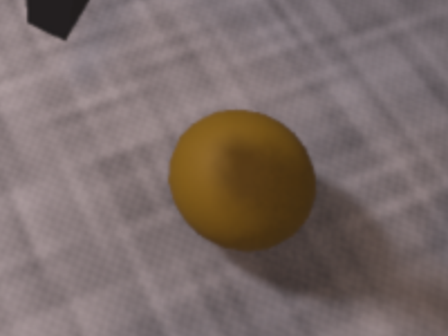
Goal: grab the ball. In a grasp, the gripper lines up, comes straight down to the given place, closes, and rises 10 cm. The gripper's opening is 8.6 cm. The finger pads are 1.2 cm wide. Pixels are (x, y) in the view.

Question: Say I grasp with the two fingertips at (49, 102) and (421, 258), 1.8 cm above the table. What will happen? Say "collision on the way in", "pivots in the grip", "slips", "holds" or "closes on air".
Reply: holds
